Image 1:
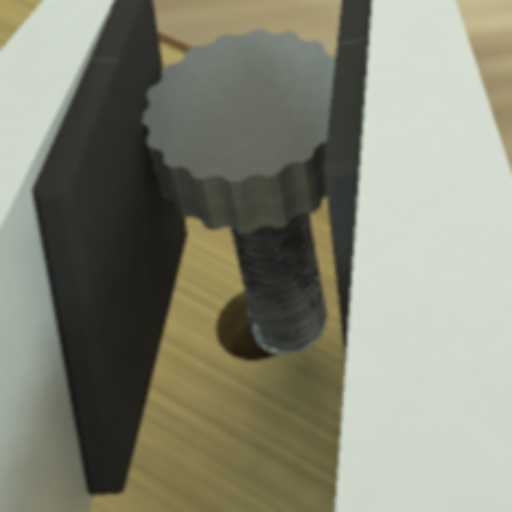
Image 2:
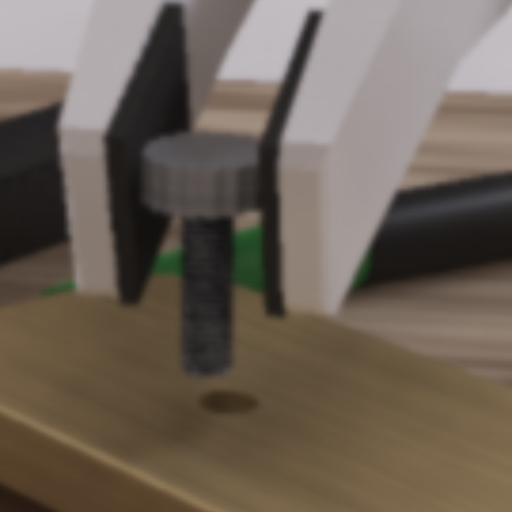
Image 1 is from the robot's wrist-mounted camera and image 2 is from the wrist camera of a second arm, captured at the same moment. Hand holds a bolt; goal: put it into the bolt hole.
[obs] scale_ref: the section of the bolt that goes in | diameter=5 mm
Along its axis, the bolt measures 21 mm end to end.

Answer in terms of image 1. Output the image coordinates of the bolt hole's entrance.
(259, 322)
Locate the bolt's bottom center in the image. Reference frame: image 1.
(290, 324)
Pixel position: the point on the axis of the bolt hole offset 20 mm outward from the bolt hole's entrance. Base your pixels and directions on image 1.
(208, 120)
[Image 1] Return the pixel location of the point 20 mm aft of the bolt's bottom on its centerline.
(248, 108)
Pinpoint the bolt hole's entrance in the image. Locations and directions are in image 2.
(227, 402)
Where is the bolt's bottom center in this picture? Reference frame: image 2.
(206, 369)
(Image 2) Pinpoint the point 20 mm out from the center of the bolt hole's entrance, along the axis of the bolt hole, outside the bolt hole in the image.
(235, 188)
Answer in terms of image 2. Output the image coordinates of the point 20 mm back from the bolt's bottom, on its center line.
(208, 157)
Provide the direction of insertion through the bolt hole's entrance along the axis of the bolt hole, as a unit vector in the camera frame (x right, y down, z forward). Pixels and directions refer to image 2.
[-0.01, 0.89, 0.46]
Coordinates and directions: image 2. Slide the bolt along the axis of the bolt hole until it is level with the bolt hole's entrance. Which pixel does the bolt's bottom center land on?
(205, 392)
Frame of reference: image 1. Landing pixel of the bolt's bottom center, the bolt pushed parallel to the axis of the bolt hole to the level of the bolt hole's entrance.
(295, 343)
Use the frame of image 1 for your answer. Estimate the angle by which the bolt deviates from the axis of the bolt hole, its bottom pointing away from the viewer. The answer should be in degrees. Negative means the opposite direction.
-1
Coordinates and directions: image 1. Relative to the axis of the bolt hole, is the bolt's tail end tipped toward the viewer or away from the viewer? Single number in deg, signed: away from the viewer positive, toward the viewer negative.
1
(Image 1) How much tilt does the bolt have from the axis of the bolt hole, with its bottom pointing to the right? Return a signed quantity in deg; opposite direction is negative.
-1
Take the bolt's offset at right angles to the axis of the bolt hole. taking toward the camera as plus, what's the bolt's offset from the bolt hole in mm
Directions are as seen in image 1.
+2.5 mm
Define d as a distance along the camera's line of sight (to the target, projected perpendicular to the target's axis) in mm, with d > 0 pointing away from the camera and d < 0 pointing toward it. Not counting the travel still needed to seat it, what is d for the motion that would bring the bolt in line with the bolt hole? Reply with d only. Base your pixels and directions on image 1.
2.5
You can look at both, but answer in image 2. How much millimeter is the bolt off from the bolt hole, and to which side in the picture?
2.0 mm to the left
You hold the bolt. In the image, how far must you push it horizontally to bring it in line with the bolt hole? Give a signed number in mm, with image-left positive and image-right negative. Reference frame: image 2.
-2.0 mm
